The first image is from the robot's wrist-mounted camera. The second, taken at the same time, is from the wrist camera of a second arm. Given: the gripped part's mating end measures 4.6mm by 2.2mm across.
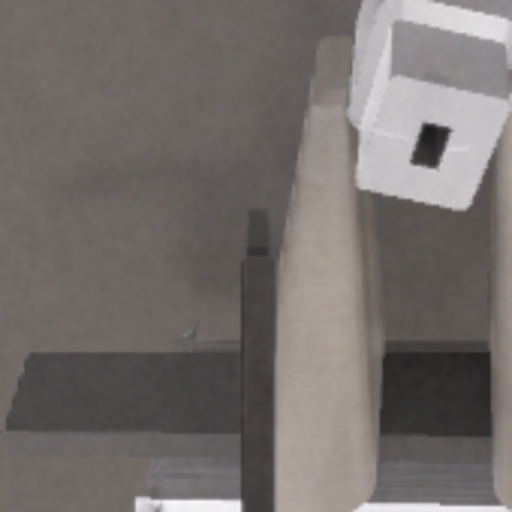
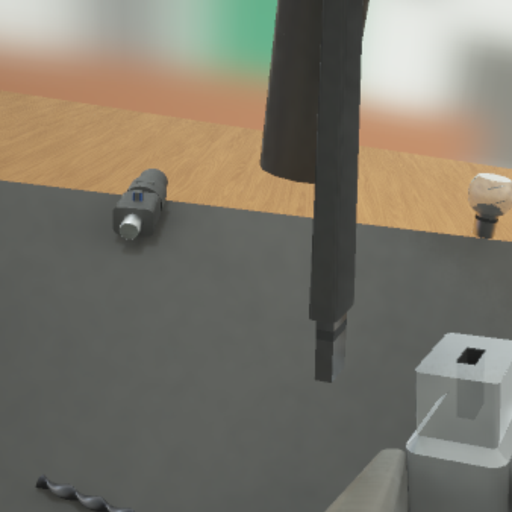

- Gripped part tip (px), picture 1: [258, 225]
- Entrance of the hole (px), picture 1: [430, 146]
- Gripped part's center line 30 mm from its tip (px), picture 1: [257, 457]
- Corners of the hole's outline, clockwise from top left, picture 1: [424, 123], [450, 129], [436, 168], [410, 162]
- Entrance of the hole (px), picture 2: [470, 355]
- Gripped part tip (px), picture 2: [329, 373]
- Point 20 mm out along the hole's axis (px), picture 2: [471, 216]
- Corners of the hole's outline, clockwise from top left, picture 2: [467, 347], [484, 350], [474, 364], [456, 361]
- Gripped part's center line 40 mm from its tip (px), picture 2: [342, 32]
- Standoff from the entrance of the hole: 1.5 mm
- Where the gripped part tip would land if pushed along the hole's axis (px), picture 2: [330, 384]
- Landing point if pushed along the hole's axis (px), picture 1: [259, 215]
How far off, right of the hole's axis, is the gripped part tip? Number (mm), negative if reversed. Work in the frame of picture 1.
-16.6
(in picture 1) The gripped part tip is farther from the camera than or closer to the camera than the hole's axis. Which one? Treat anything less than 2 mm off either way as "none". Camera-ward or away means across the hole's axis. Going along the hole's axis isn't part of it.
Farther
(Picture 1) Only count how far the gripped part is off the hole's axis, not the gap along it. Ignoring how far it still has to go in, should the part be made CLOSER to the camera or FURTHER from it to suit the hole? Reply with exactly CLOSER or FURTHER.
CLOSER
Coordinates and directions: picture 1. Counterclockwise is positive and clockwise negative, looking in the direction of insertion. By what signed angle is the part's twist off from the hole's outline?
+9°
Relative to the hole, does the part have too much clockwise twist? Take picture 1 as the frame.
No.
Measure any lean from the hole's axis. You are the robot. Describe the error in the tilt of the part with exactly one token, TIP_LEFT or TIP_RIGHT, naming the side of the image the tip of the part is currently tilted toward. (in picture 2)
TIP_LEFT
